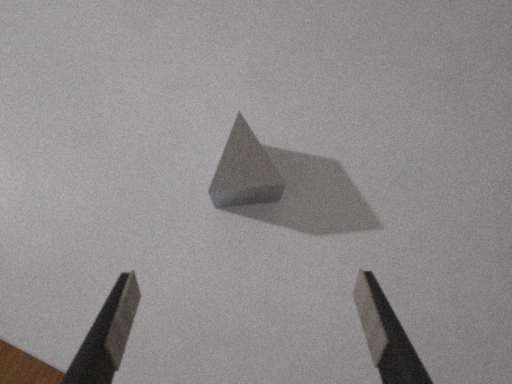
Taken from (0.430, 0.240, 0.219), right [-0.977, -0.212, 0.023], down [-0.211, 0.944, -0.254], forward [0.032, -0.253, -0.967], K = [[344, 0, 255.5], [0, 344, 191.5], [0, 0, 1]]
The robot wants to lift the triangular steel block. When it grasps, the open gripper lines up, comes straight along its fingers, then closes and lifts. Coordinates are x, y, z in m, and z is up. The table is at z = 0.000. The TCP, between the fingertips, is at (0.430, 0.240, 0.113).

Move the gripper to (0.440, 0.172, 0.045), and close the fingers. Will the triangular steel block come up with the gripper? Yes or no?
No

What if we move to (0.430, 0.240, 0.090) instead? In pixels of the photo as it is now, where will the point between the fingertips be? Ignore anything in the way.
(247, 282)

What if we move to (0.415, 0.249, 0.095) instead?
(282, 319)
